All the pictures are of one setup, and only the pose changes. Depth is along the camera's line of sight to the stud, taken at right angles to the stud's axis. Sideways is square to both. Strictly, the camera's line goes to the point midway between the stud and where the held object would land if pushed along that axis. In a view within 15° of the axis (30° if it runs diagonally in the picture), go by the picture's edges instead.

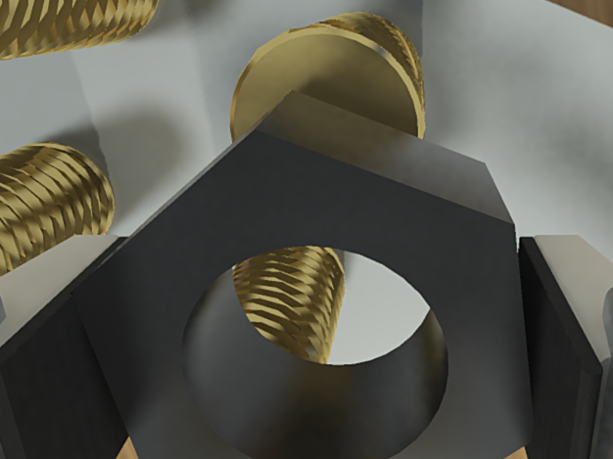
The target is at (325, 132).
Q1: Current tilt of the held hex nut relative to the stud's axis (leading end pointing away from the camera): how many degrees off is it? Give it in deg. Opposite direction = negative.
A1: 0
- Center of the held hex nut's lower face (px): (334, 277)
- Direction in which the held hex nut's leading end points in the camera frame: [0.00, -0.41, 0.91]

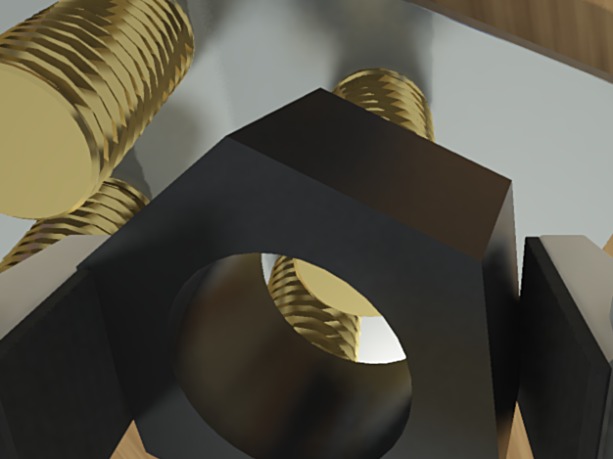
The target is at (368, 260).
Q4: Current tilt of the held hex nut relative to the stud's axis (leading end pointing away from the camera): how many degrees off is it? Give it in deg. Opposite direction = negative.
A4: 7
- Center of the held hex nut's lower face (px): (355, 276)
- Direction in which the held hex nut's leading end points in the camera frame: [0.27, -0.44, 0.86]

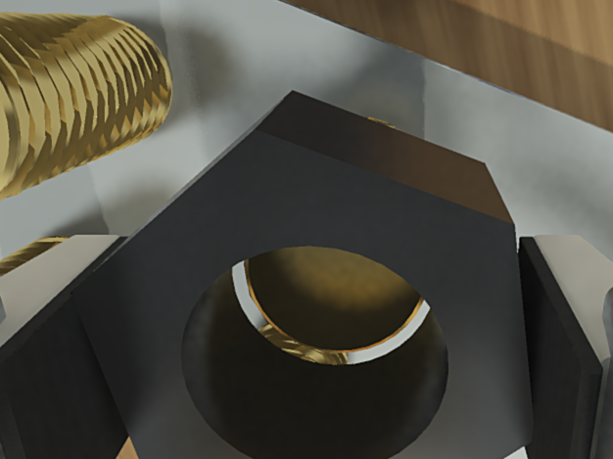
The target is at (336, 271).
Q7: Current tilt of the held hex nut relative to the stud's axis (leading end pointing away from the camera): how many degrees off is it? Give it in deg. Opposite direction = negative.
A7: -3
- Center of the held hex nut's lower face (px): (334, 277)
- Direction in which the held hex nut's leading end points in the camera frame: [0.00, -0.41, 0.91]

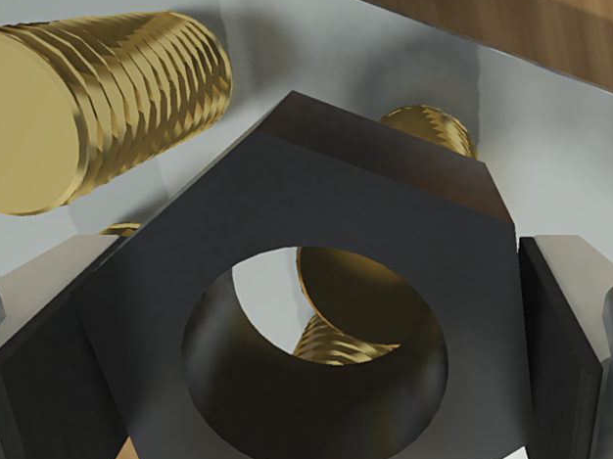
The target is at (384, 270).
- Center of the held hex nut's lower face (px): (334, 277)
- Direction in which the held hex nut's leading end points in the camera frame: [0.00, -0.41, 0.91]

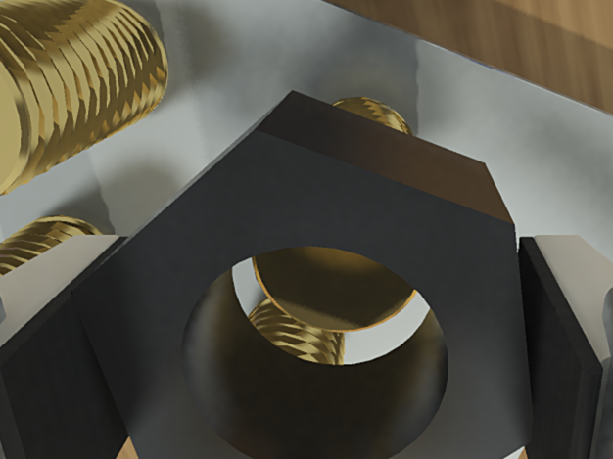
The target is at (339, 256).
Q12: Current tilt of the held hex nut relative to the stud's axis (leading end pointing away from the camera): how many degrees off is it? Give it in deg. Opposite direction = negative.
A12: 0
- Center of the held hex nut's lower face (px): (334, 277)
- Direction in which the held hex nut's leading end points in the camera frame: [0.00, -0.41, 0.91]

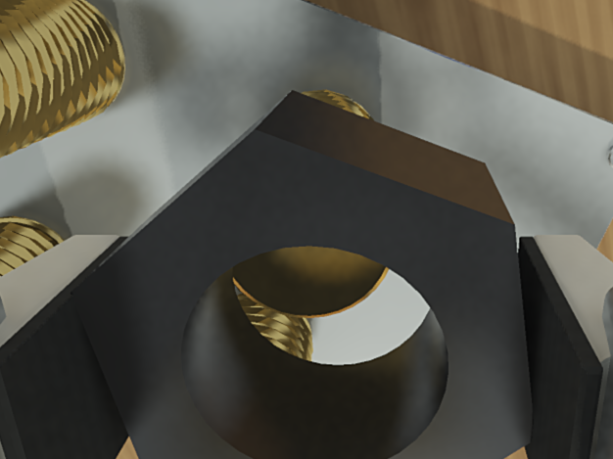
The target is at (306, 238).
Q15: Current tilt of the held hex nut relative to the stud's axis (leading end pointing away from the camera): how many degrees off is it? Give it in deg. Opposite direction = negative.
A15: -2
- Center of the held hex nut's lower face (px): (334, 277)
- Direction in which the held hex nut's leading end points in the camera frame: [0.00, -0.41, 0.91]

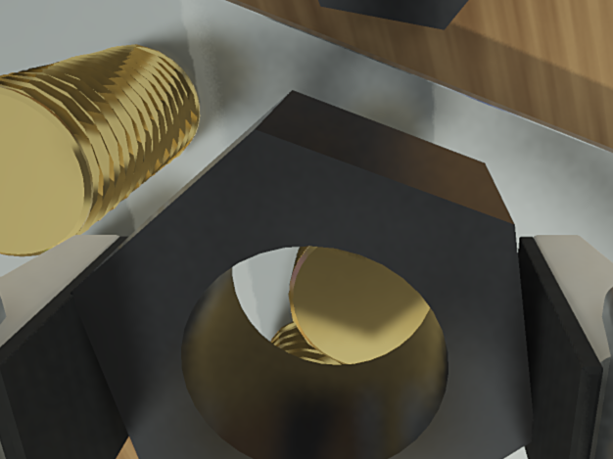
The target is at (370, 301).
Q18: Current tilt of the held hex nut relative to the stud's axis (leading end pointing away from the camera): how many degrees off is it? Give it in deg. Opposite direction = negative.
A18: 0
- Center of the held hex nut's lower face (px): (334, 277)
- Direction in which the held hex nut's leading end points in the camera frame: [0.00, -0.41, 0.91]

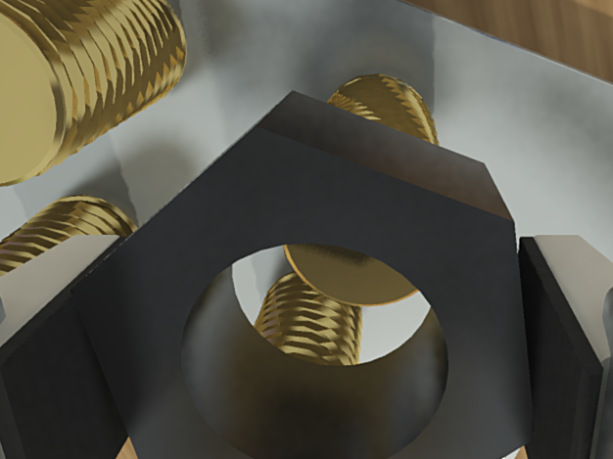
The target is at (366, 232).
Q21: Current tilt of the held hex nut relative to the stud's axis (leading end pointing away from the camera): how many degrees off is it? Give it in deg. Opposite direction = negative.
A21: 3
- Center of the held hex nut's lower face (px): (334, 278)
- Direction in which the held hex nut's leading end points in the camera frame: [0.00, -0.40, 0.92]
